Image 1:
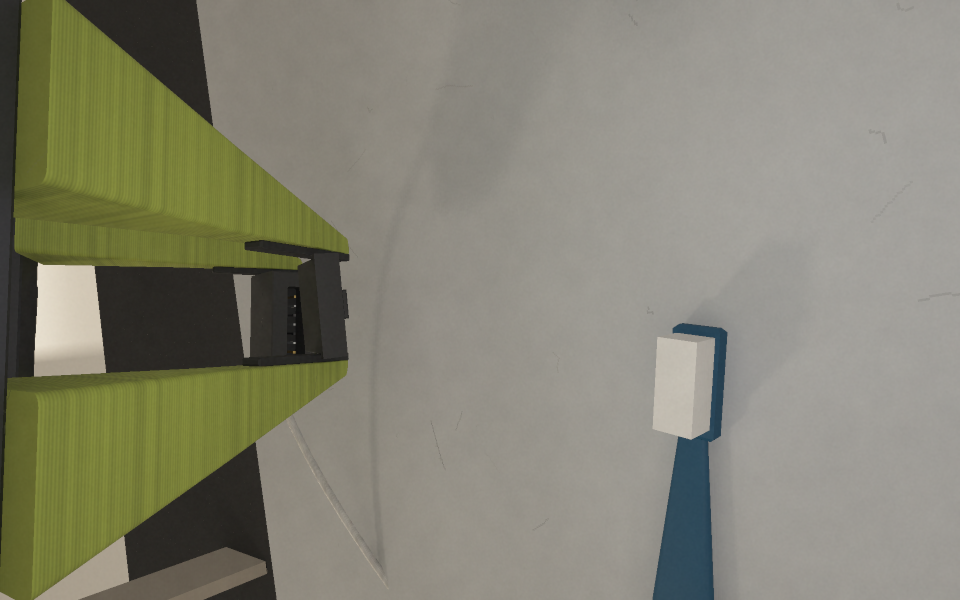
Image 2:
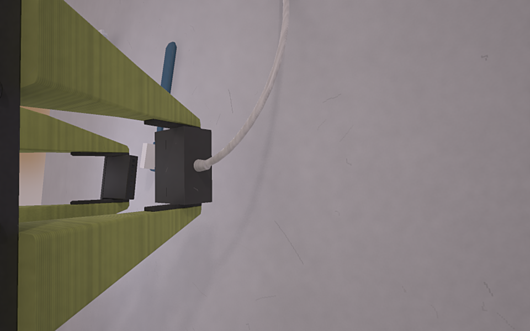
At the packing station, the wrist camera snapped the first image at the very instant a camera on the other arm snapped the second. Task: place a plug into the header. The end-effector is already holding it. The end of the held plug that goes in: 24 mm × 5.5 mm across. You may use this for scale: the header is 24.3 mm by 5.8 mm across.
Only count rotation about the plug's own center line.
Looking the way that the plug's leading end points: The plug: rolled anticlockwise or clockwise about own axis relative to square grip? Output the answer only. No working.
anticlockwise
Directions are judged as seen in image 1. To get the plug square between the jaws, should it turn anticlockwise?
no
